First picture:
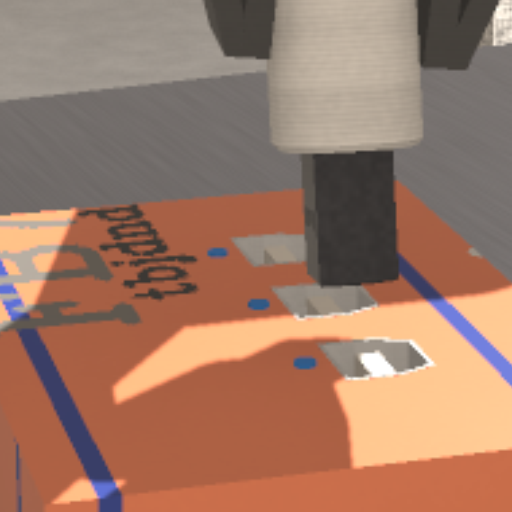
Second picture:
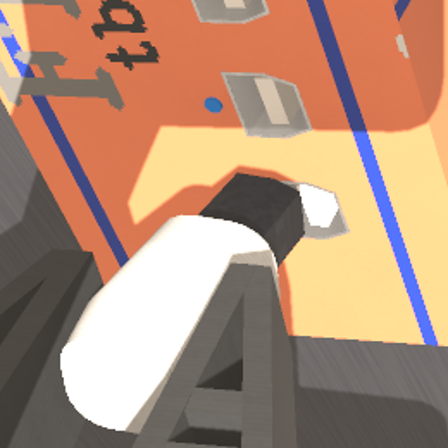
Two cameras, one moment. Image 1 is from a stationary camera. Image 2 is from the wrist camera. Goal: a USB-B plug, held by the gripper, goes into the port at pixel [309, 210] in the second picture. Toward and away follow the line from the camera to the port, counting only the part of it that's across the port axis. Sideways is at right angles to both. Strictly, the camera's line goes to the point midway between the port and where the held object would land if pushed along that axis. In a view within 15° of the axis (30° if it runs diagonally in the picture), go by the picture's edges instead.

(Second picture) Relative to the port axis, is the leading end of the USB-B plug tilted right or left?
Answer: Right
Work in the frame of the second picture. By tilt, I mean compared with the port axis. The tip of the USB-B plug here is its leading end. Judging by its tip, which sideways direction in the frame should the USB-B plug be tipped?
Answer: Left
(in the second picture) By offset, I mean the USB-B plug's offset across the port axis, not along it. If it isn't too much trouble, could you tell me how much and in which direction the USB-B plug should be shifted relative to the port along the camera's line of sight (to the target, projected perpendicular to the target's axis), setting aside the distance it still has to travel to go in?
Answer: 4 mm away from the camera
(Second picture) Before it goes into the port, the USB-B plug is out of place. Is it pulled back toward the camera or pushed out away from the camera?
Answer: Pulled back
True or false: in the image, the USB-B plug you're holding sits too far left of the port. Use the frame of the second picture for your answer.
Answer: True
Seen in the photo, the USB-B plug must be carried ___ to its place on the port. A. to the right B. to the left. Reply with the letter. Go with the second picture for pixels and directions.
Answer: A
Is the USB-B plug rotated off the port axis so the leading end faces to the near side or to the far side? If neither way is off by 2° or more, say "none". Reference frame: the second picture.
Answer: Far side
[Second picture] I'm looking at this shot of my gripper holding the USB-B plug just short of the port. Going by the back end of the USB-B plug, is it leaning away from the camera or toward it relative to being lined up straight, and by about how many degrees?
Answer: Toward the camera, 9°
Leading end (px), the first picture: (353, 279)
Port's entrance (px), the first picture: (377, 357)
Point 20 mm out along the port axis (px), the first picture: (377, 138)
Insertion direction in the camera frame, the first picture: [0.01, 0.97, 0.23]
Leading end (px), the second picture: (272, 206)
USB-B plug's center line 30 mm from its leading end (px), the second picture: (131, 372)
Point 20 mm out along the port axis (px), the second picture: (237, 337)
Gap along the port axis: 5 mm
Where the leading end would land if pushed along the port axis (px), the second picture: (291, 174)
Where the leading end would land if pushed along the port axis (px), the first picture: (353, 336)
